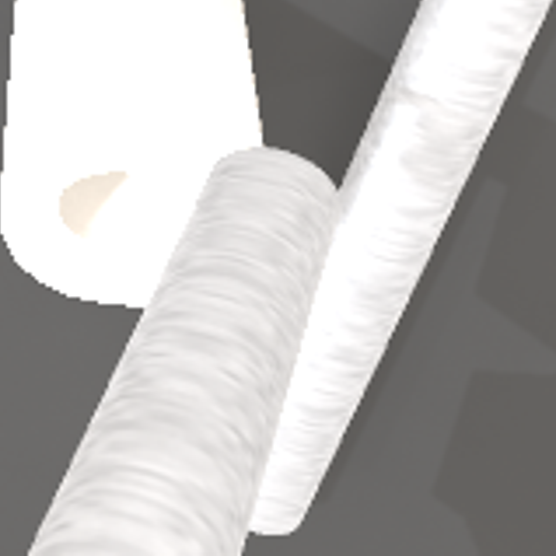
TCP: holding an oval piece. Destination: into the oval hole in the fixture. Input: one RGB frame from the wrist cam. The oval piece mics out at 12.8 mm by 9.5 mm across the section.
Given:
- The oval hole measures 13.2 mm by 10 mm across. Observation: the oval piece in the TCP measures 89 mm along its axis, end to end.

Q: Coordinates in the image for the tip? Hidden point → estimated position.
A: [275, 191]
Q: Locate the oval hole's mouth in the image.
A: [123, 214]
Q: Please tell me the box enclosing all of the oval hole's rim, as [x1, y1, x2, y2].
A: [57, 175, 189, 252]
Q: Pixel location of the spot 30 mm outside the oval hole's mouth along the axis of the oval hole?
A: [129, 473]
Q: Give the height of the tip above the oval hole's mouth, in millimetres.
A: 2.0
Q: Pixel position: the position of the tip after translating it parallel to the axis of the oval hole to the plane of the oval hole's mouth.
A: [272, 177]
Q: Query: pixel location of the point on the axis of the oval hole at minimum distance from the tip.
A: [123, 228]
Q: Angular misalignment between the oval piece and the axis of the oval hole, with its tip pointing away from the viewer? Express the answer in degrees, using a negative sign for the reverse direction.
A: 15
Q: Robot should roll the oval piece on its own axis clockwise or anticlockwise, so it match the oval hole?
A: clockwise
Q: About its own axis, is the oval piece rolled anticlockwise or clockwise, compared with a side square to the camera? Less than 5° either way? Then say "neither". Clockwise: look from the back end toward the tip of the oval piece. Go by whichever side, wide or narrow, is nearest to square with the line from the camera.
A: anticlockwise
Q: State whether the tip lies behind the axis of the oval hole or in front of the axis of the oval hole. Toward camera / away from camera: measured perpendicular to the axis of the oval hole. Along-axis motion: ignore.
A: in front
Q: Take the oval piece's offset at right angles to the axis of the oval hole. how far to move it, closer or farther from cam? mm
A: farther, 3.8 mm
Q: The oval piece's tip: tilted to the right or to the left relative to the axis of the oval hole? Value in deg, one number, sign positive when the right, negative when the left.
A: 15
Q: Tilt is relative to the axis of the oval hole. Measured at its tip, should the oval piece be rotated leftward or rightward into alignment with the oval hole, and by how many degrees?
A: Leftward, 15°
